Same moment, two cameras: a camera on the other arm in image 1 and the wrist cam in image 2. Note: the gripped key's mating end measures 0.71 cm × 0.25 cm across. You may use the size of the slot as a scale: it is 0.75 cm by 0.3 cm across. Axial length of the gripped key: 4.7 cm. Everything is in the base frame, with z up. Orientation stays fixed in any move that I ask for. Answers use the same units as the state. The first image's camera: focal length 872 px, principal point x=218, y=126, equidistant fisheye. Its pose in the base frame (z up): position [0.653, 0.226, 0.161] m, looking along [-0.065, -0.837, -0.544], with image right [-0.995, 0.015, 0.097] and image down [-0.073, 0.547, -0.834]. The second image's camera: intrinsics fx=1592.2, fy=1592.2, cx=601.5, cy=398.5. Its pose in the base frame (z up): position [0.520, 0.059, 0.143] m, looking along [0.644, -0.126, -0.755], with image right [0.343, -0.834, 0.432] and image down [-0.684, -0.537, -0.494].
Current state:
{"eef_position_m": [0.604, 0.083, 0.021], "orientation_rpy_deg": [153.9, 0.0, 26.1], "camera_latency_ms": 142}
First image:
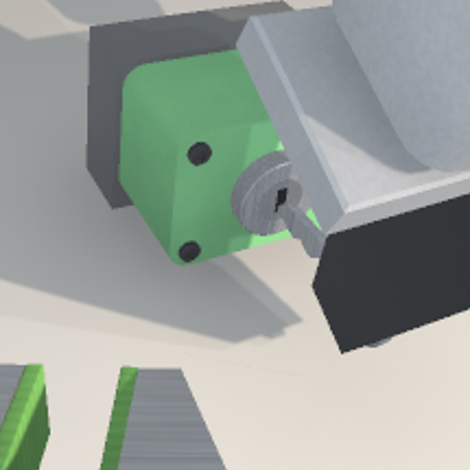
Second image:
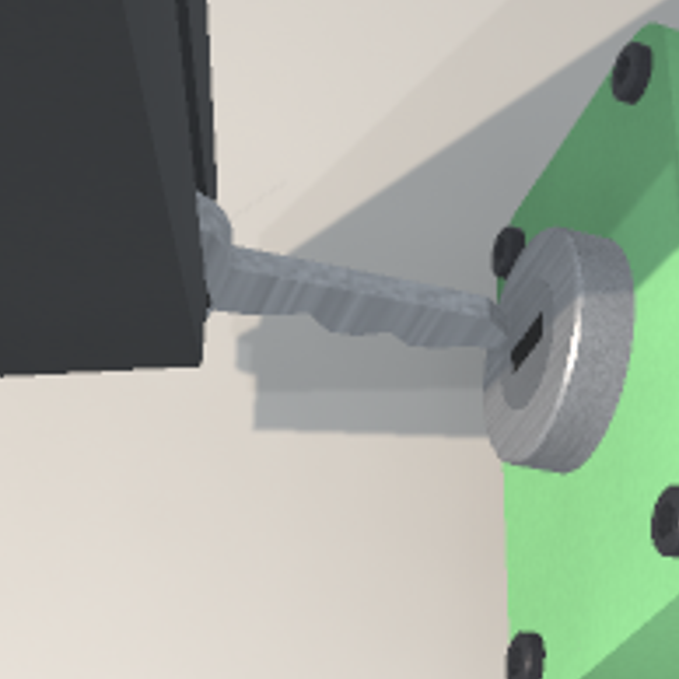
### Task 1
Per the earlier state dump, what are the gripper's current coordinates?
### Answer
[0.604, 0.083, 0.021]
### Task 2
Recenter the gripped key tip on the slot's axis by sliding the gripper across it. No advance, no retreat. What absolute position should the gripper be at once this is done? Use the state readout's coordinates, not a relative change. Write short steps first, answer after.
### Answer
Now at [0.604, 0.083, 0.021]
Move by [-0.001, 0.000, 0.000]
x: 0.604 - 0.001 = 0.603
y: 0.083 + 0.000 = 0.083
z: 0.021 + 0.000 = 0.021
So: [0.603, 0.083, 0.021]
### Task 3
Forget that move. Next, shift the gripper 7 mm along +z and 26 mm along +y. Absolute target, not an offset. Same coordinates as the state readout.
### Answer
[0.604, 0.109, 0.028]
